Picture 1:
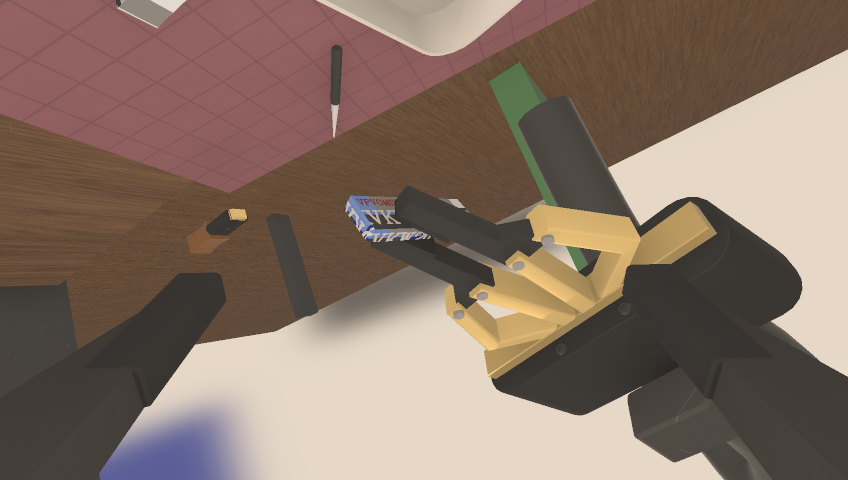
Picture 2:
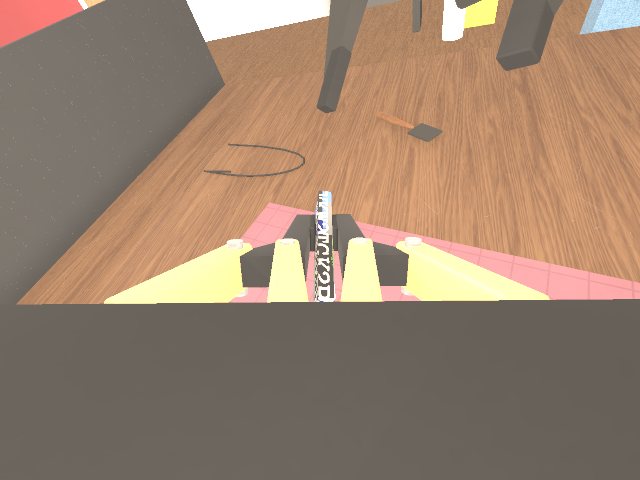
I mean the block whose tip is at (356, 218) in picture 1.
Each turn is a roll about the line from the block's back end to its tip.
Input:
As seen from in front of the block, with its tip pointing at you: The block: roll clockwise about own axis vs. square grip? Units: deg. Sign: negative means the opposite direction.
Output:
-9
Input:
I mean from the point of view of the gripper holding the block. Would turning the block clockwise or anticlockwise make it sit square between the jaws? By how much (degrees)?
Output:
9° anticlockwise
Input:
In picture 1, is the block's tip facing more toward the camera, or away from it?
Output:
Toward
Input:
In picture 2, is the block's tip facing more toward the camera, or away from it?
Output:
Away
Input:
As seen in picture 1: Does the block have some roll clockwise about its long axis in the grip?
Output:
No
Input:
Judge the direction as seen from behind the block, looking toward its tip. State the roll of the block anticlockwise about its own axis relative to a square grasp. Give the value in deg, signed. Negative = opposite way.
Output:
-9
